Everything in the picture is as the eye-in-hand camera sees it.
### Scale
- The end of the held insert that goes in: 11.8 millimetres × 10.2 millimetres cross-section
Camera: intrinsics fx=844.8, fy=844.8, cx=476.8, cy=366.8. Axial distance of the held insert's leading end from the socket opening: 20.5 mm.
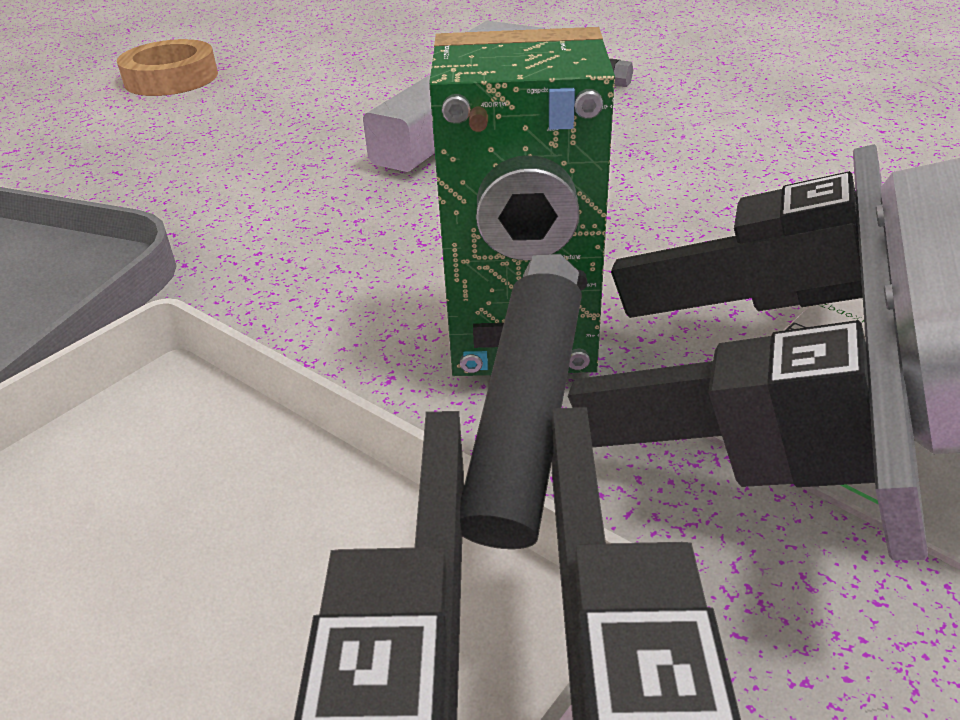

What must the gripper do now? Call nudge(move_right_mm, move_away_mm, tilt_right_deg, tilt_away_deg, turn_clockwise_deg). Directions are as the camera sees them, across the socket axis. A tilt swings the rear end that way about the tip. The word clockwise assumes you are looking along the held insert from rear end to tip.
nudge(-3.9, -2.0, 13, -13, 11)
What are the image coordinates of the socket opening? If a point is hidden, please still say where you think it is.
(527, 217)
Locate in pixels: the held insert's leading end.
(551, 271)
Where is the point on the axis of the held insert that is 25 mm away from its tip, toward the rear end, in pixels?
(531, 365)
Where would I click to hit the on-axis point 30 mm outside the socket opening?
(533, 290)
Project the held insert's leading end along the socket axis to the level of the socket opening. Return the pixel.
(545, 223)
